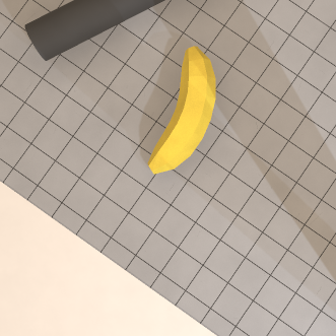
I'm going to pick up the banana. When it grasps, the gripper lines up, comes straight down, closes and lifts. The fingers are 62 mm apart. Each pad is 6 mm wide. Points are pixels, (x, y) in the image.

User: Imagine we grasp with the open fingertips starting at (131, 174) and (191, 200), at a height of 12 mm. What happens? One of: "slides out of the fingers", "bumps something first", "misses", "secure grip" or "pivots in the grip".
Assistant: misses
